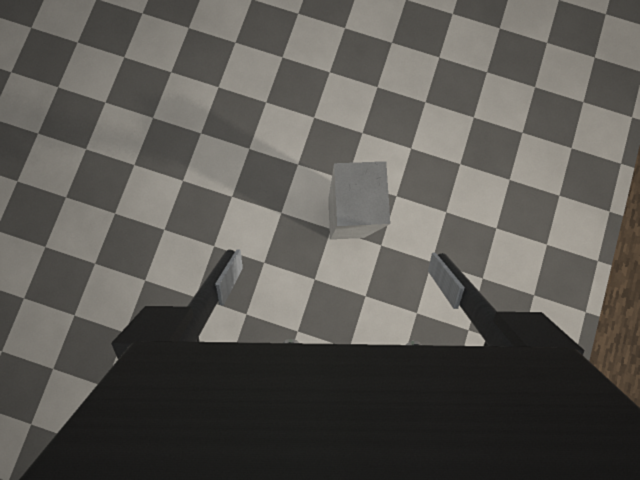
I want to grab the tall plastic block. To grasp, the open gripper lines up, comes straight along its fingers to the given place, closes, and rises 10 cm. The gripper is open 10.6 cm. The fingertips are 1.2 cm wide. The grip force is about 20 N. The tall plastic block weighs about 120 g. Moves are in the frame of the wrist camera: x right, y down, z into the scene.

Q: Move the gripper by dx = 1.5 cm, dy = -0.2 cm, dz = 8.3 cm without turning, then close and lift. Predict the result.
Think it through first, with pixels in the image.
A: Open fingertips: [287, 249] and [407, 251]
Their height above the table: 3.3 cm
Way in: clear.
Between the pads: nothing. They close 0.9 cm to the side of it.
Answer: The fingers miss it, and close on air.

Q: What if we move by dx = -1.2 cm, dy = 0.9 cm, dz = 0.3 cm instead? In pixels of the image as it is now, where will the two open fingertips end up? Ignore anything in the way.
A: [223, 273] and [407, 276]

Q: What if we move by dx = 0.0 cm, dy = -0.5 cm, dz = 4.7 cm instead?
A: [260, 248] and [403, 250]

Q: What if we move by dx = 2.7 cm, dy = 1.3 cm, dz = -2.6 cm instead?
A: [283, 291] and [510, 294]

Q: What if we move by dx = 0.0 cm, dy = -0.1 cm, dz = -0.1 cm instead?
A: [241, 256] and [429, 260]
